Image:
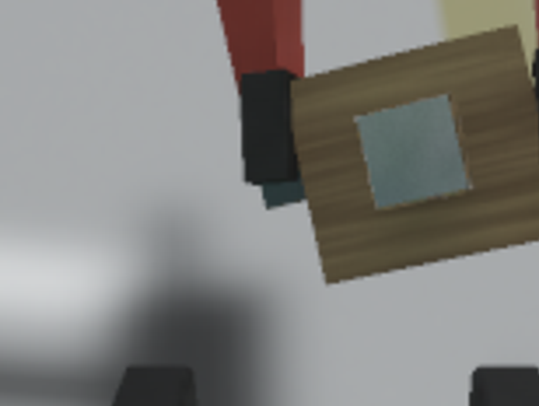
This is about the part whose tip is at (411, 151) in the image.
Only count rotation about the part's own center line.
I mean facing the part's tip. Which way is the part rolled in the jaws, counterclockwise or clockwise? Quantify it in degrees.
Counterclockwise, 9.5 degrees

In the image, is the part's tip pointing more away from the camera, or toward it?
Toward
